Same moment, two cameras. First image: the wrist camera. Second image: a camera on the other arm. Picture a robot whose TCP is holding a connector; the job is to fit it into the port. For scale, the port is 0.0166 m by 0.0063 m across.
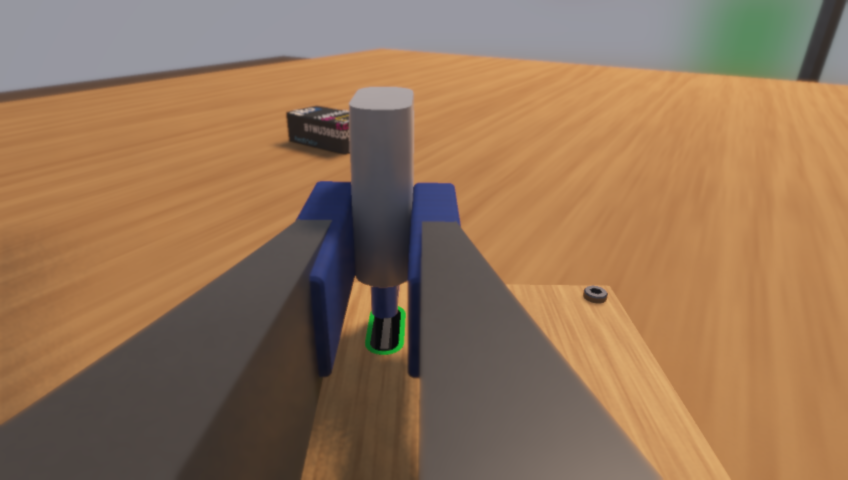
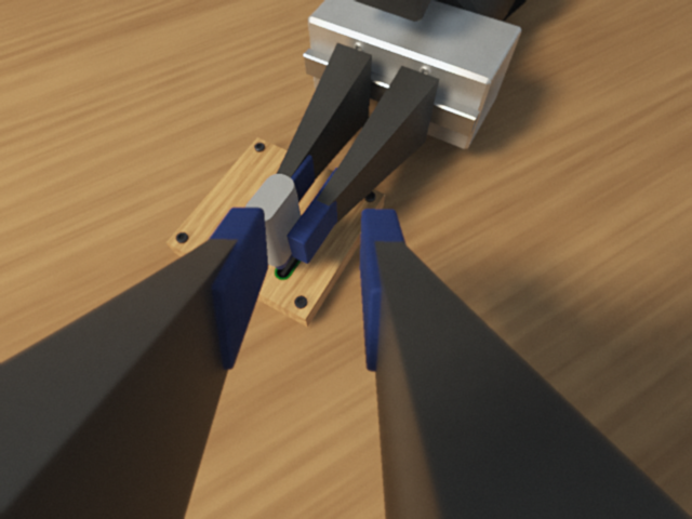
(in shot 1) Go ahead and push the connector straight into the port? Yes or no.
Yes. It's lined up and straight, so push it straight in.
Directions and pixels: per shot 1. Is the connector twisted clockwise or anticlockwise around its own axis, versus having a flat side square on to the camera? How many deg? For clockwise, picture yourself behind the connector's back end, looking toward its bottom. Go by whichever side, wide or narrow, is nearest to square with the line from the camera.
4 degrees clockwise
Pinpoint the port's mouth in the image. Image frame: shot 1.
x=386, y=327
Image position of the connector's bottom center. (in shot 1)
x=386, y=298
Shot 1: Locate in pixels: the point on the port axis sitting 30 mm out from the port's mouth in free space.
x=383, y=203
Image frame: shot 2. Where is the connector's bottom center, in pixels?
x=287, y=254
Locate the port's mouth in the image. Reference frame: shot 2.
x=289, y=262
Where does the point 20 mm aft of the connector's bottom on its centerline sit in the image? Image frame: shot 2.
x=279, y=231
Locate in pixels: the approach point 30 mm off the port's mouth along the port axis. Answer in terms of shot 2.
x=279, y=228
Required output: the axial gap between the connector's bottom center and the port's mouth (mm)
7.9
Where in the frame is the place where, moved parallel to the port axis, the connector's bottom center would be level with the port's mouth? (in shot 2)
x=289, y=262
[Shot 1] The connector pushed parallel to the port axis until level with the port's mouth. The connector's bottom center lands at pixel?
x=386, y=327
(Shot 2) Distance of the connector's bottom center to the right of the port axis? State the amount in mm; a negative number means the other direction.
-0.1
